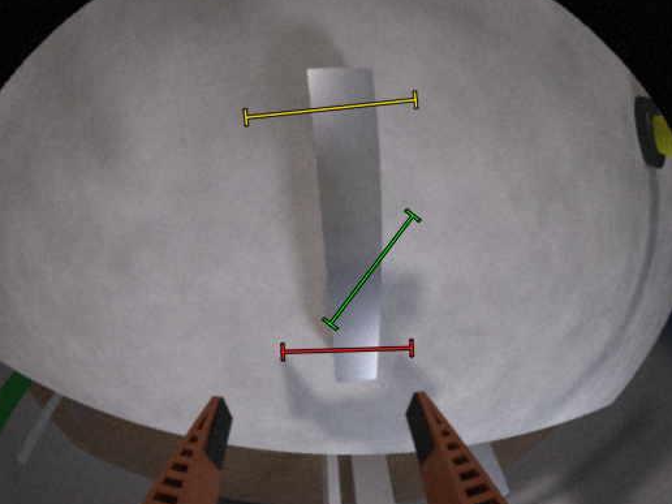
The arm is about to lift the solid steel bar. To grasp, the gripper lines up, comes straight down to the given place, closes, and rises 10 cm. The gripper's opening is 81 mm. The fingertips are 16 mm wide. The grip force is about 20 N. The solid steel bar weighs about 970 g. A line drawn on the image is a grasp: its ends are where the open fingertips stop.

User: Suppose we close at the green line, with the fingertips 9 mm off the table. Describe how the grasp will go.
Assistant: A finger hits the solid steel bar on the way in.
